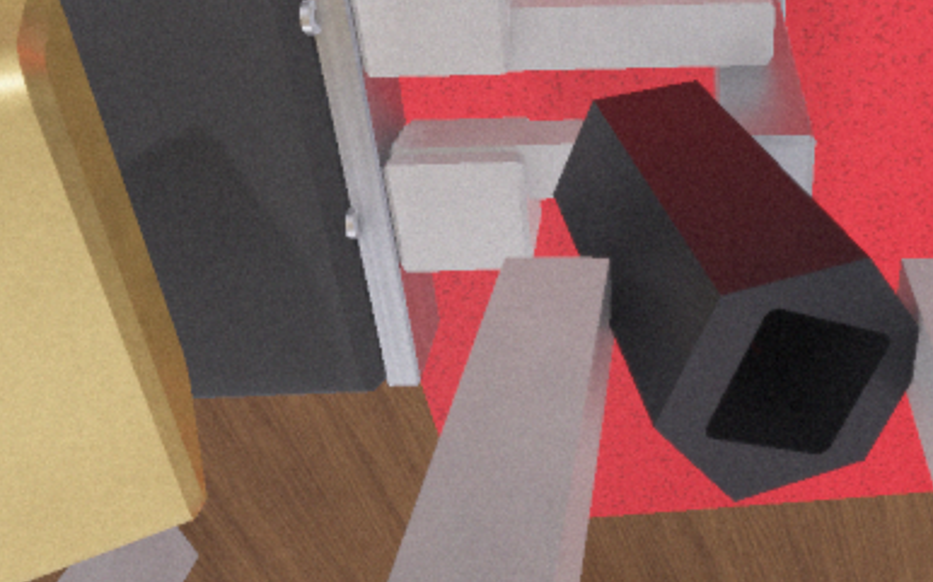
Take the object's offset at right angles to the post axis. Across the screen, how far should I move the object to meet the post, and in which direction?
14.4 mm to the right

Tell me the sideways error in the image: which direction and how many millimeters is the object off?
Left, 14.4 mm

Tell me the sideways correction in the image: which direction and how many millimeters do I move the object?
Right, 14.4 mm

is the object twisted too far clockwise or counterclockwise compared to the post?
clockwise

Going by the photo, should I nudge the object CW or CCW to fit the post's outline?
Nudge it 26° CCW.

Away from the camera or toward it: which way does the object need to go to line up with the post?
away

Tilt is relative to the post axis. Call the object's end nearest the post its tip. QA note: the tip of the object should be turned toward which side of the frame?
Right

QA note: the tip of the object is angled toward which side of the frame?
Left
